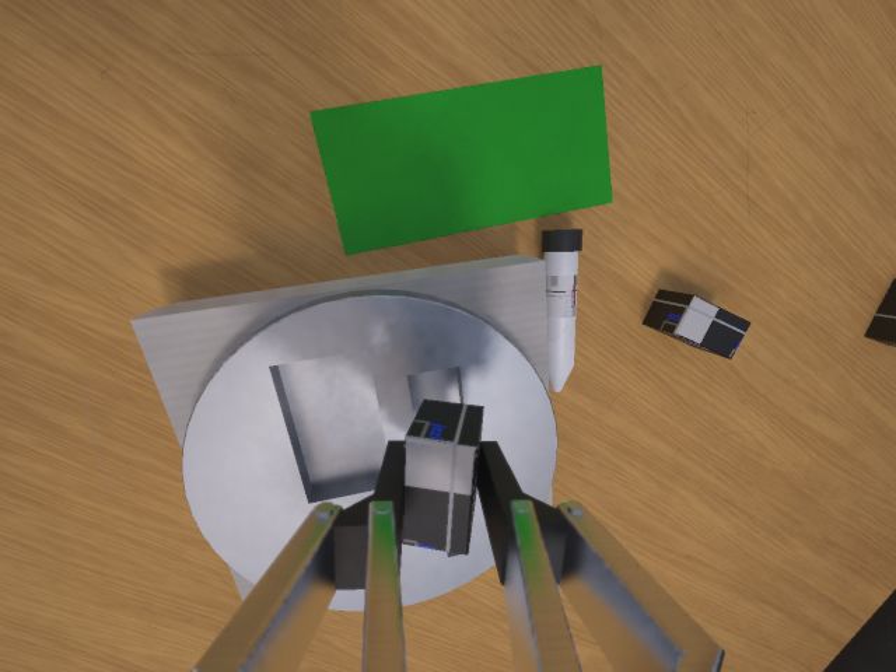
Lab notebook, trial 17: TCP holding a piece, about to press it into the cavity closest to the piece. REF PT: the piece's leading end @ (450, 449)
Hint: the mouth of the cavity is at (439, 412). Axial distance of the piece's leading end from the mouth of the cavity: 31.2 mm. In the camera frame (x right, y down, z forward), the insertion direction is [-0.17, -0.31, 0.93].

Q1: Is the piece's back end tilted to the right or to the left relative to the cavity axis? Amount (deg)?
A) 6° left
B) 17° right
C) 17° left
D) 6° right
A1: C

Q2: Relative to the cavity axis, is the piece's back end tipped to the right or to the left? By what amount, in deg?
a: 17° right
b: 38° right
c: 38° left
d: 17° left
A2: d

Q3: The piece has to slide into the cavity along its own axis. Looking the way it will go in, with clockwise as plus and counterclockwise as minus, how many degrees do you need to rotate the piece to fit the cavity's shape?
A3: -10°

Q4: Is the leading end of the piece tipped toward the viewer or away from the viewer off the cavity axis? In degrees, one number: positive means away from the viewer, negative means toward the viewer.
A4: 7

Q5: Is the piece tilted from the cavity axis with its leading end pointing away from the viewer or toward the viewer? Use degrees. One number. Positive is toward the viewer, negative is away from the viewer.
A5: -7

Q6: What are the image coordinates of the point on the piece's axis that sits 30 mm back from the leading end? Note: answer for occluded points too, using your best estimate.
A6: (437, 498)

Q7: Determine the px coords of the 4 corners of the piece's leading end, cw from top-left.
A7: (426, 400), (481, 407), (474, 495), (422, 487)

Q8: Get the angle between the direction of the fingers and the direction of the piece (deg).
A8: 13°

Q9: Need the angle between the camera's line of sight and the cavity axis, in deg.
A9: 30°

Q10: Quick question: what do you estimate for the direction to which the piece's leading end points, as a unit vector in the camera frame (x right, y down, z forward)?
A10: [0.16, -0.27, 0.95]

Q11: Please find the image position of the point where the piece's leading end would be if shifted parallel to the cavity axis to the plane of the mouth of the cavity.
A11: (439, 411)

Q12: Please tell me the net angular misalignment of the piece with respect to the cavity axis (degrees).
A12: 19°
